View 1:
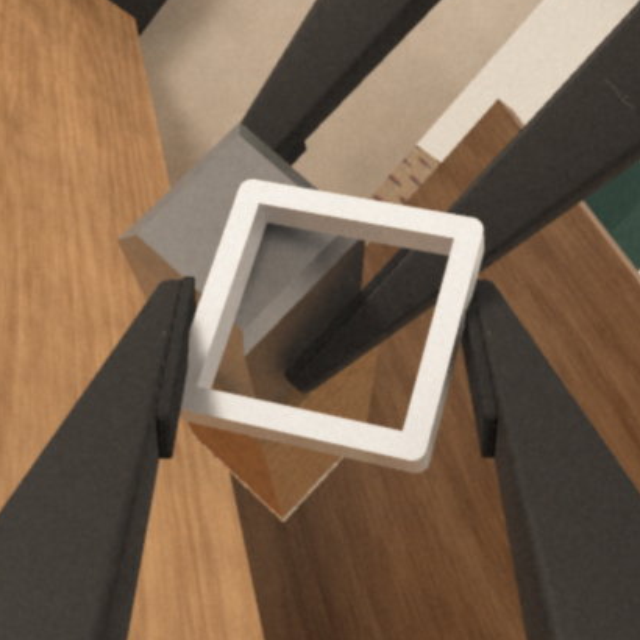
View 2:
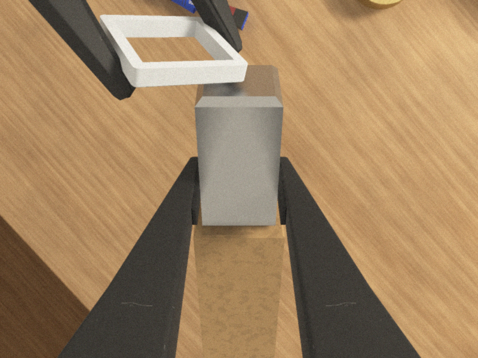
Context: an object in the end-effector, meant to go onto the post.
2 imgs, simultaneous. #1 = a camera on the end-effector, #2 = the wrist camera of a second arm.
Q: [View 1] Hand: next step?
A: Tilt the object's tail end 8° to the right and 9° nearer to the camera, pivoting on its leading end. Twist it 28° clockwise, as seen from its tail end. Move the object 10.2 mm to the left and 15.9 mm further from the camera. Then guide it straight on.

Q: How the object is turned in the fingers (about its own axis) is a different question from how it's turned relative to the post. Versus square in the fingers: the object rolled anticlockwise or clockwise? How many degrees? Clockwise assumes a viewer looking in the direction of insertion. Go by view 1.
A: 16° clockwise
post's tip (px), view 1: (240, 230)
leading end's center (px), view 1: (333, 328)
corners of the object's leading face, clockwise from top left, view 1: (251, 197), (486, 239), (426, 476), (175, 419)
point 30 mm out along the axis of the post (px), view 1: (221, 132)
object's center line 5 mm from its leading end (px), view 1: (327, 311)
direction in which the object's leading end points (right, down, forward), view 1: [0.14, 0.41, 0.90]
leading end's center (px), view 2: (170, 56)
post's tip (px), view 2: (239, 79)
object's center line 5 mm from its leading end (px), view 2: (172, 39)
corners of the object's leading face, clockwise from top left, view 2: (98, 32), (199, 32), (245, 82), (132, 88)
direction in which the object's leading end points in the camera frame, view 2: [-0.21, 0.77, 0.61]
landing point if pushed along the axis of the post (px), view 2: (172, 75)
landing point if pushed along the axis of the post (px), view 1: (333, 340)

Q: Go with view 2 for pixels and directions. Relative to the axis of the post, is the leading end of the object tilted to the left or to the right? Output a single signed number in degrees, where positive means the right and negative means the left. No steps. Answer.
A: -12

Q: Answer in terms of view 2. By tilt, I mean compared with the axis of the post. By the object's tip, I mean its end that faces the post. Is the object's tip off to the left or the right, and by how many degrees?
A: The left, 12°

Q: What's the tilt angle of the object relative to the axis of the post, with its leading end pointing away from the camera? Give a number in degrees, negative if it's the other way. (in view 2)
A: 1
